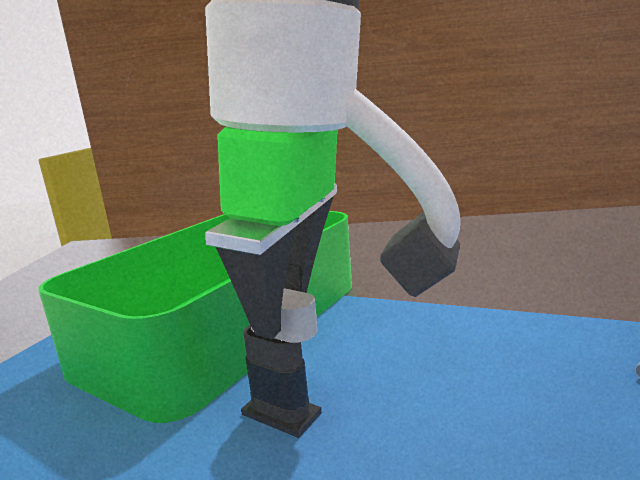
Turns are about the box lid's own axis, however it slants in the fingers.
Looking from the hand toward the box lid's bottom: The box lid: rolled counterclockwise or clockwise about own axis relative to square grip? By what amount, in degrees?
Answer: clockwise, 14°
